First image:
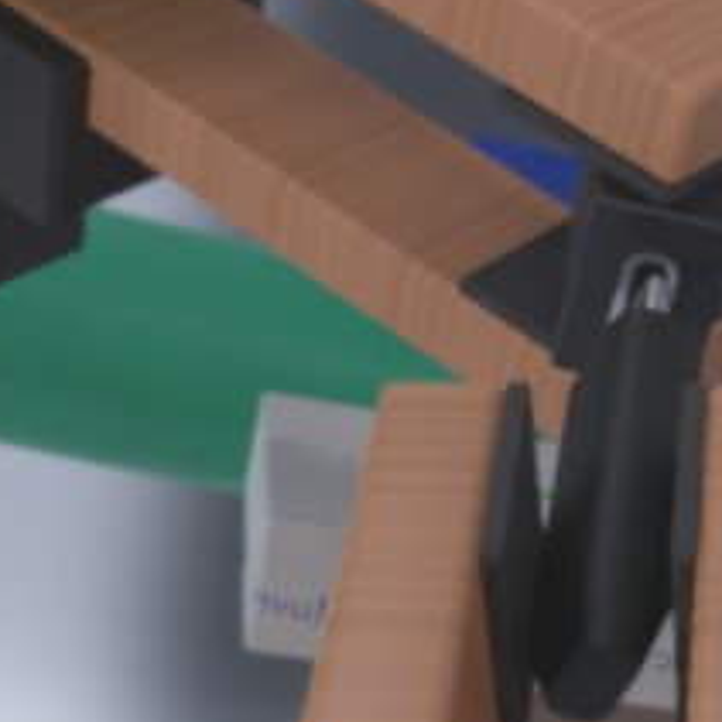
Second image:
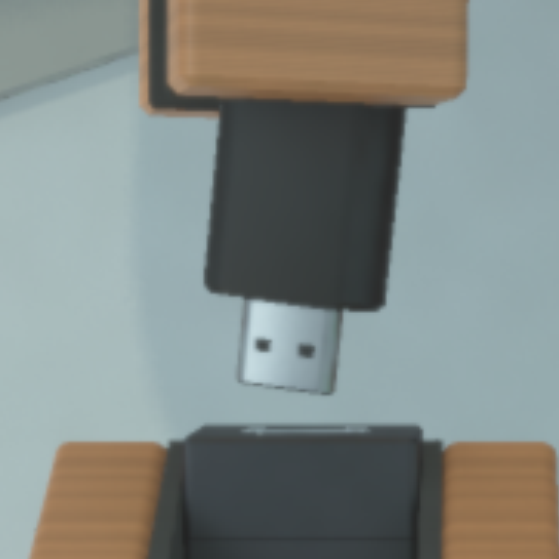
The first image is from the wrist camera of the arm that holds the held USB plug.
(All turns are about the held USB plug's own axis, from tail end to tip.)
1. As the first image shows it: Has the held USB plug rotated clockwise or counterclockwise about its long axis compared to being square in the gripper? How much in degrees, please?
26.4 deg clockwise
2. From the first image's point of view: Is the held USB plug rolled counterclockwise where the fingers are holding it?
No
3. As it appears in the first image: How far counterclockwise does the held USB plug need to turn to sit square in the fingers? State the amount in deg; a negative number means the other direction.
+26.4
